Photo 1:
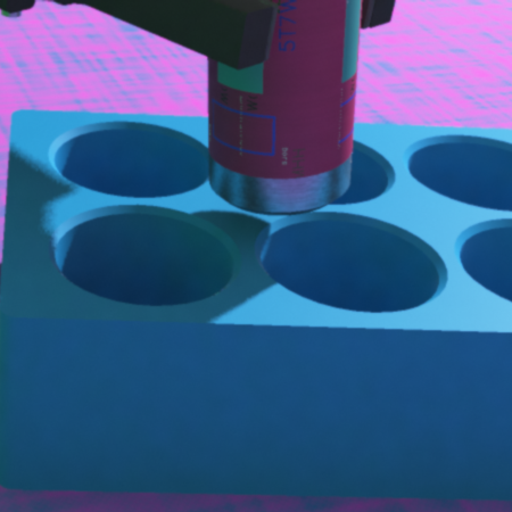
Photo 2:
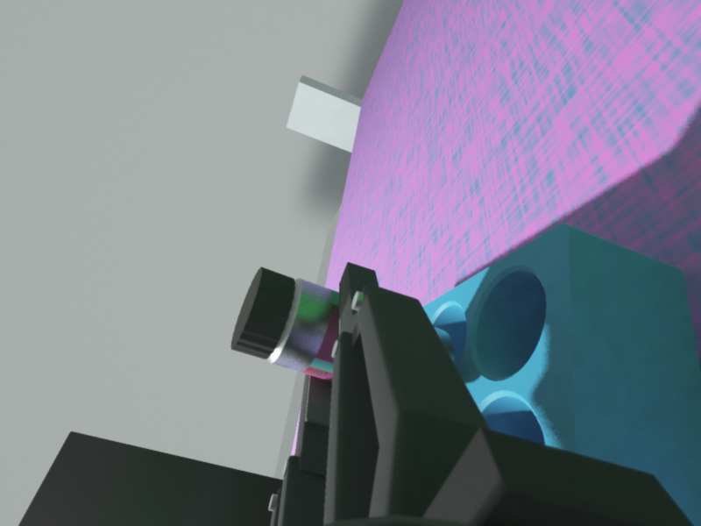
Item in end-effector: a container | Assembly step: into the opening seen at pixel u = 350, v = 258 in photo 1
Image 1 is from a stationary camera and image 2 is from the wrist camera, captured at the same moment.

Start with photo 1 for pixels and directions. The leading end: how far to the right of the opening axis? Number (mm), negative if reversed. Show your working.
Leading end at (278, 186), opening at (350, 258)
Gap along the axis ≈ 9.3 mm
Pushed straight in, it lands at (272, 222)
Its miss has a component of 83.1 px to the left
Scale that way ≈ 4.51 px/mm
Offset = 83.1 / 4.51 = 18.4 mm
Final answer: -18.4
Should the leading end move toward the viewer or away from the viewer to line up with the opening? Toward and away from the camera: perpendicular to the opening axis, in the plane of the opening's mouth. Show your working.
Photo 1: leading end at (278, 186), opening at (350, 258)
Photo 2: leading end at (434, 368), opening at (440, 345)
Let g be the gap along the axis, d the offset away from photo 1's camera, and s the offset to the right in photo 1
s ≈ -18.4 mm
In photo 1 it looks 12.8 mm out along the axis: 0.87 g + 0.5 d + 0.02 s = 12.8
In photo 2 it looks 9.4 mm across the axis (down is positive): 1.0 d + 0.05 s = 9.4
Solving: g = 9.2 mm, d = 10.3 mm
Final answer: Toward
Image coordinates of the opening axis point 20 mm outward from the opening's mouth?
(367, 177)
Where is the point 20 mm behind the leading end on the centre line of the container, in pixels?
(280, 103)
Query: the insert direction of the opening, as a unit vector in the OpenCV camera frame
[-0.06, 0.83, 0.56]
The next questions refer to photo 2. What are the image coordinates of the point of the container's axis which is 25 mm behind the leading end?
(379, 350)
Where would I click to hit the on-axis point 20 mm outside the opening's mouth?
(400, 333)
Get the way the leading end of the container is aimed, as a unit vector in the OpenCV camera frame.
[0.89, 0.35, 0.29]
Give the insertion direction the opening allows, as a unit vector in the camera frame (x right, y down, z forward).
[0.93, 0.31, 0.18]
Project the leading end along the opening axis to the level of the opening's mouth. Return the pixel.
(454, 374)
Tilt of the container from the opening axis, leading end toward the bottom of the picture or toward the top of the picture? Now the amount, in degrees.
1° down
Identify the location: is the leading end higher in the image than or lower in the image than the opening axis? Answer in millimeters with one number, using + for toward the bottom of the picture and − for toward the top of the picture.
9.9
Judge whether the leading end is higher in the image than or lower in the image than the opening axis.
Lower
